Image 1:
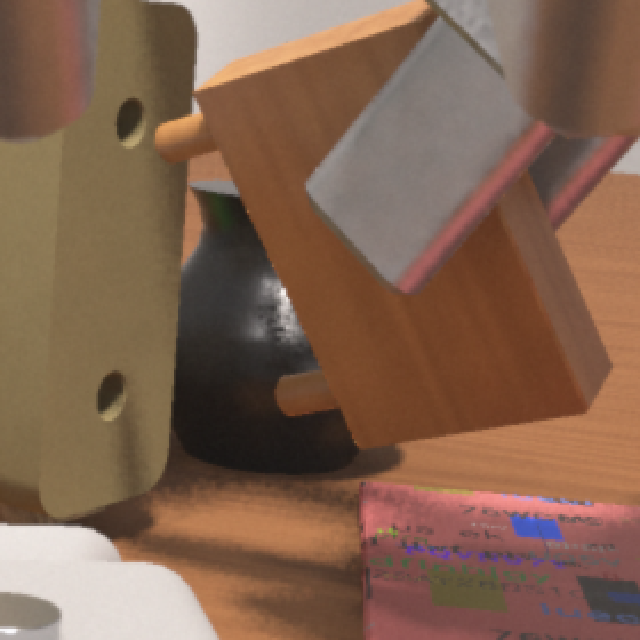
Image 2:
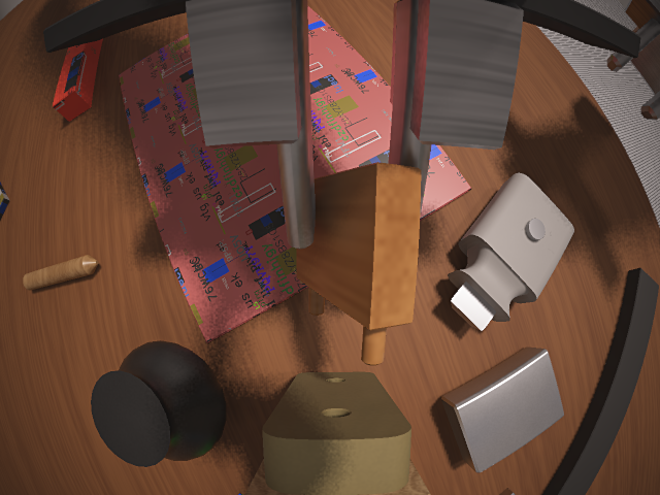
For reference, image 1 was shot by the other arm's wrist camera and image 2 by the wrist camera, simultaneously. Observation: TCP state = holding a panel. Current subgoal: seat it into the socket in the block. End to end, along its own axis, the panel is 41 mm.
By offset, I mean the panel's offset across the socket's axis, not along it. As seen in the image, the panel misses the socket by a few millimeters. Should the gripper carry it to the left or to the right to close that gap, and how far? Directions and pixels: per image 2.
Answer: To the left, 1.0 mm
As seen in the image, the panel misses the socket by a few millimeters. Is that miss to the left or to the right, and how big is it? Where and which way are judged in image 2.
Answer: To the right, 1.0 mm
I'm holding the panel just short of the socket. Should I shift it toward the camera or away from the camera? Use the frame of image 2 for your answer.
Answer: I should shift it away from the camera.
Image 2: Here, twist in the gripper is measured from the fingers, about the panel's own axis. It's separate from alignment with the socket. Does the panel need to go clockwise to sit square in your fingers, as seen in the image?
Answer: Yes
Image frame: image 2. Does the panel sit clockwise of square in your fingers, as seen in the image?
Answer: No
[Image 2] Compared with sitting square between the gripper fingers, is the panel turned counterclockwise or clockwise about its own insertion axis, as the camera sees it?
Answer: Counterclockwise
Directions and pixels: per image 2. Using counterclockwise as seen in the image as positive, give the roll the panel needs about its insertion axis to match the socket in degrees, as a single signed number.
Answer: -23.3
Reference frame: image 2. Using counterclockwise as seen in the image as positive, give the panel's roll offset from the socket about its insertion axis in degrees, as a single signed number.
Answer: 23.3
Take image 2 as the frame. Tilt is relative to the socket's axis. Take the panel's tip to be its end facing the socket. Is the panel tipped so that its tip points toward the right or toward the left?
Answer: Its tip points toward the left.
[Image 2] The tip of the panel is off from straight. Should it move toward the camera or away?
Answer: toward
